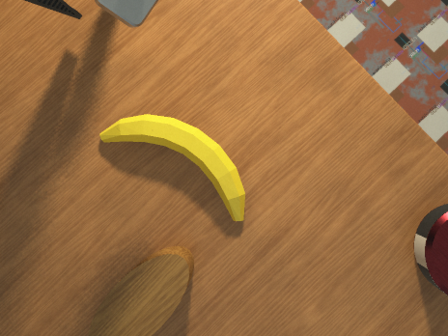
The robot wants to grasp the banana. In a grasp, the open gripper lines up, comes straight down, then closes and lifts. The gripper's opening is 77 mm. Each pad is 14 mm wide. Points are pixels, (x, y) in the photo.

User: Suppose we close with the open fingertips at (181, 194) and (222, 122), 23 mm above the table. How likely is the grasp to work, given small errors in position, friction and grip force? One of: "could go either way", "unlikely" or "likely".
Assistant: unlikely
